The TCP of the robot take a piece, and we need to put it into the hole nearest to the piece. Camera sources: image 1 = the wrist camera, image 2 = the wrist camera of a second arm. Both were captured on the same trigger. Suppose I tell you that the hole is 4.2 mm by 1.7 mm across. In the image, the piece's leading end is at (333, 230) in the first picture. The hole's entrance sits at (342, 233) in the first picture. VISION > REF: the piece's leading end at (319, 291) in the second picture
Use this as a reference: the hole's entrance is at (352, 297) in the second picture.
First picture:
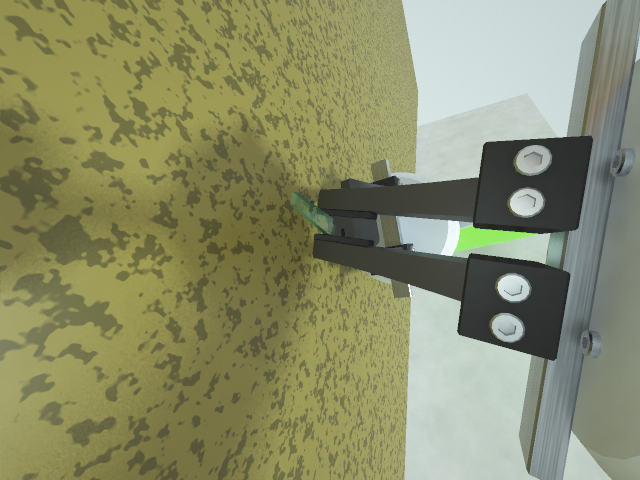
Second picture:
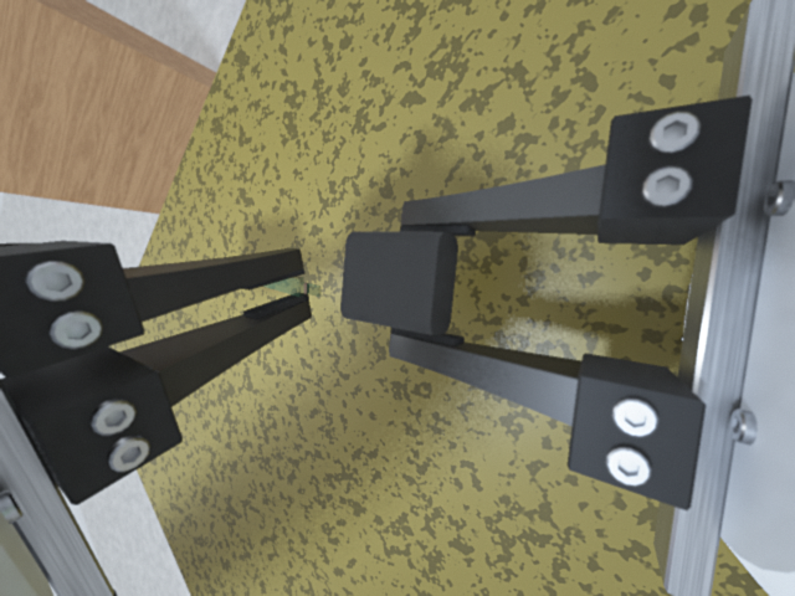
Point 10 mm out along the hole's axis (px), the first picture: (331, 232)
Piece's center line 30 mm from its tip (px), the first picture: (306, 209)
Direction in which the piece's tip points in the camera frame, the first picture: [0.25, 0.15, 0.96]
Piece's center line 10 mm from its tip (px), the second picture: (292, 285)
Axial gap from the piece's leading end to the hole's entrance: 12 mm
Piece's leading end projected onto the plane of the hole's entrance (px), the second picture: (348, 295)
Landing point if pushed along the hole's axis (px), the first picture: (346, 231)
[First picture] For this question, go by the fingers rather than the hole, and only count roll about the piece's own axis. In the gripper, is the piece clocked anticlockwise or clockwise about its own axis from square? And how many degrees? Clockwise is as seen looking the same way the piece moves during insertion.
Unclear from this view: somewhere between 8° clockwise and 22° anticlockwise. I'd look again from closer, or from another side.
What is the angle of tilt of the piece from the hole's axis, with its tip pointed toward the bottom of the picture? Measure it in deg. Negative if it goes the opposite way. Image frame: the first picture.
10
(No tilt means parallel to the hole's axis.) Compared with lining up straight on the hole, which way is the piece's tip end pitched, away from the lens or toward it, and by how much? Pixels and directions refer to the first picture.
Away from the lens, 15°
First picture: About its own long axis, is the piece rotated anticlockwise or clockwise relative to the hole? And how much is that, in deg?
Hard to tell from this view: somewhere between 30° clockwise and 0°. I'd look again from closer, or from another side.
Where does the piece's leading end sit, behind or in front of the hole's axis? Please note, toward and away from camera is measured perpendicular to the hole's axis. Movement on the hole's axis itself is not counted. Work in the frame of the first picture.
In front
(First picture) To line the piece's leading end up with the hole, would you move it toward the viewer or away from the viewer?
Away
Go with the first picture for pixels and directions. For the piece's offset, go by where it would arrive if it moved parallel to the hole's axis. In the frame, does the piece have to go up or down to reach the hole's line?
It has to go down in the frame.
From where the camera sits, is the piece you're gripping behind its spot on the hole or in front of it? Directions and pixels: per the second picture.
In front
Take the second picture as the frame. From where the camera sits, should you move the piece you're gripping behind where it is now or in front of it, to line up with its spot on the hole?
Behind
